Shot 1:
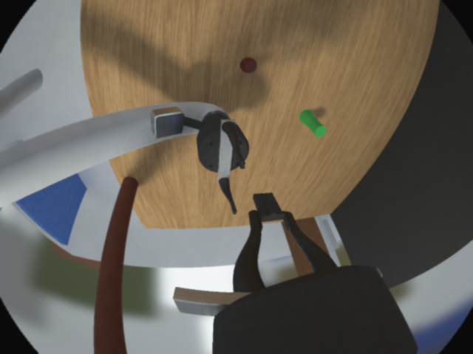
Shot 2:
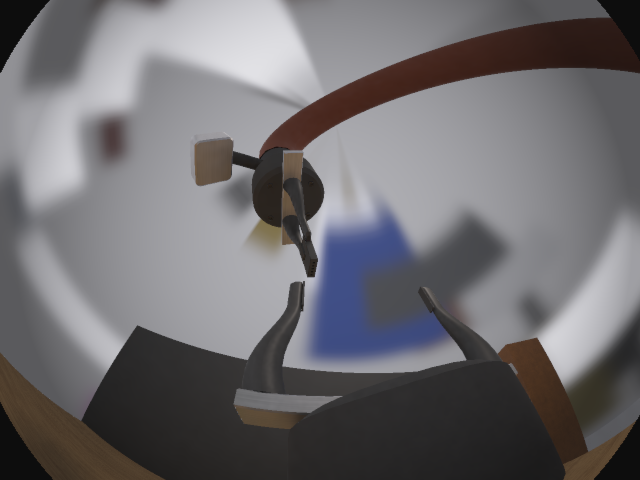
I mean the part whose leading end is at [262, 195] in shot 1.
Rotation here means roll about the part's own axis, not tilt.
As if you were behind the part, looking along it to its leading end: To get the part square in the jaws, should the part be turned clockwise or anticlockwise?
clockwise
